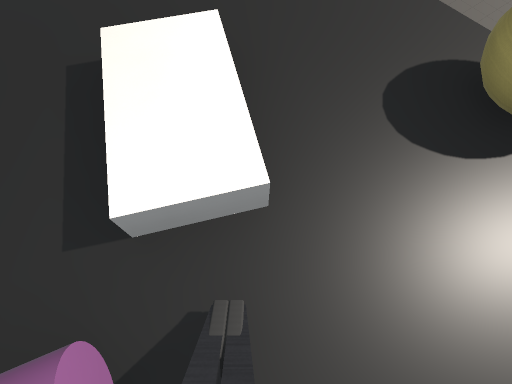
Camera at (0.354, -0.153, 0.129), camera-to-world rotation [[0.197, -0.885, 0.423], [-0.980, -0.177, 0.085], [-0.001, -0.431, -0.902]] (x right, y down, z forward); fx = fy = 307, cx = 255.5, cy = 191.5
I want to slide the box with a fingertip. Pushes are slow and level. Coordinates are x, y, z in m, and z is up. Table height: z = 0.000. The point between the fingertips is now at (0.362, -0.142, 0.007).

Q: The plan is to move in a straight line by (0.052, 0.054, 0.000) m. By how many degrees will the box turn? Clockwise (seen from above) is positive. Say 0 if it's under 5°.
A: 19

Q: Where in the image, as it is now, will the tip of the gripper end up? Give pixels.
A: (141, 165)

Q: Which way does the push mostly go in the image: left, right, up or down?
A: up

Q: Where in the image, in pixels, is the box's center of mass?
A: (179, 111)
